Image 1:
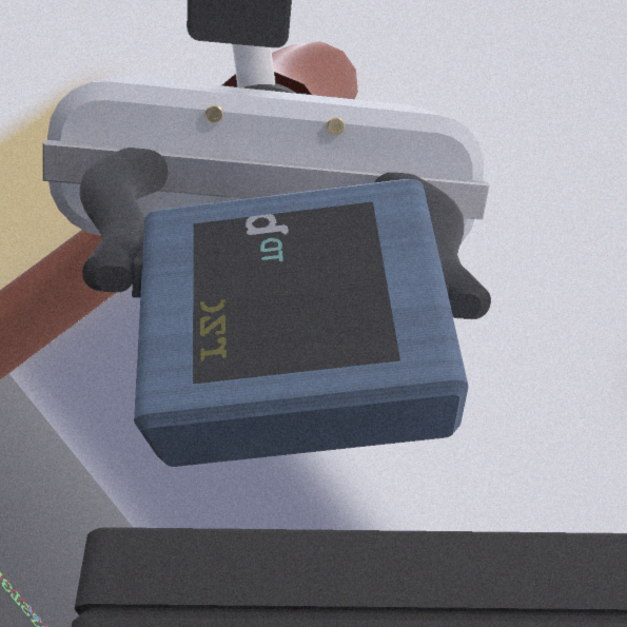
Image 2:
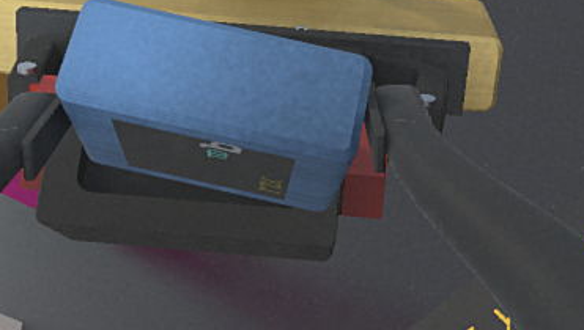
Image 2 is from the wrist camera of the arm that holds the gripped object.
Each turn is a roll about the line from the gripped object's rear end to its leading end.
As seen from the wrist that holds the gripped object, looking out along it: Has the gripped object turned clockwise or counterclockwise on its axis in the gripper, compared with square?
clockwise
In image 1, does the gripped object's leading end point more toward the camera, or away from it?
toward
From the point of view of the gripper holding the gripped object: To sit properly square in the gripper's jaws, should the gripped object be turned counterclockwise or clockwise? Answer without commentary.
counterclockwise
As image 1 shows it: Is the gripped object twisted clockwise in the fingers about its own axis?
no
